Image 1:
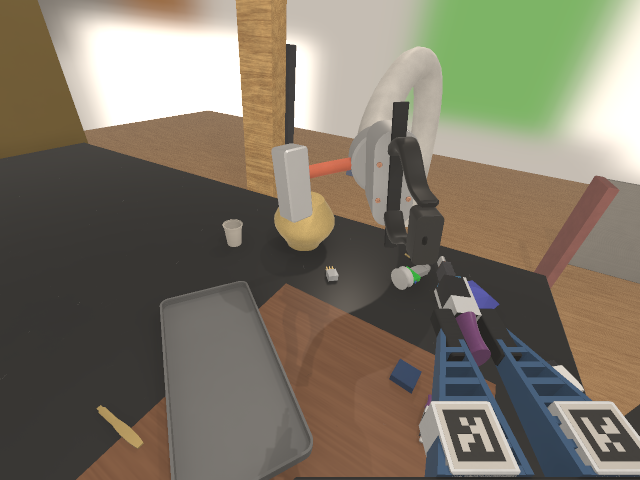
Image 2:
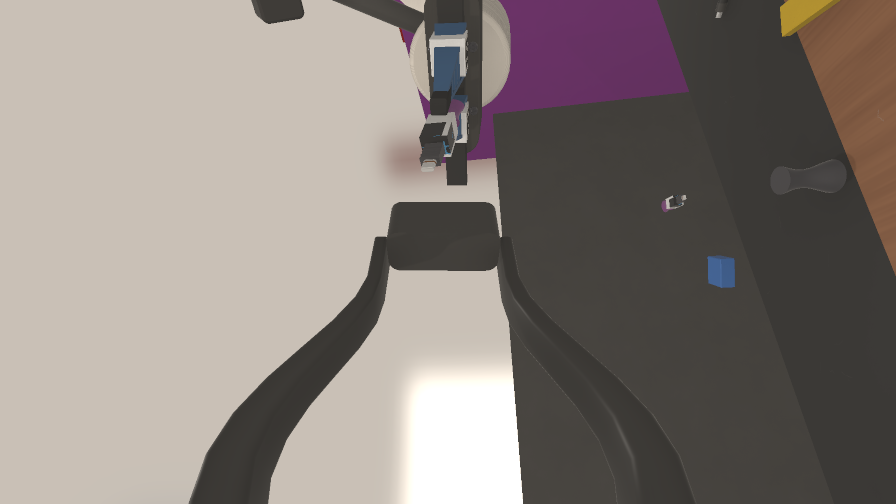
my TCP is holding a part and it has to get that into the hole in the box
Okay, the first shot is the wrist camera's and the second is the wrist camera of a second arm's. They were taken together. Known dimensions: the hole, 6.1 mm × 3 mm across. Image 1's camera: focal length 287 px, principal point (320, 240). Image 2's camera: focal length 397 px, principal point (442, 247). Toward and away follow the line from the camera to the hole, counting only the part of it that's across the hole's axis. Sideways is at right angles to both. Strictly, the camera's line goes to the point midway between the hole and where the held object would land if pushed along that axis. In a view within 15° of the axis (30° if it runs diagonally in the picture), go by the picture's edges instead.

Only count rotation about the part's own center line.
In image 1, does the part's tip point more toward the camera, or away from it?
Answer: away

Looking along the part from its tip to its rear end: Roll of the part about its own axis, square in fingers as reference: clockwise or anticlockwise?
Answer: anticlockwise
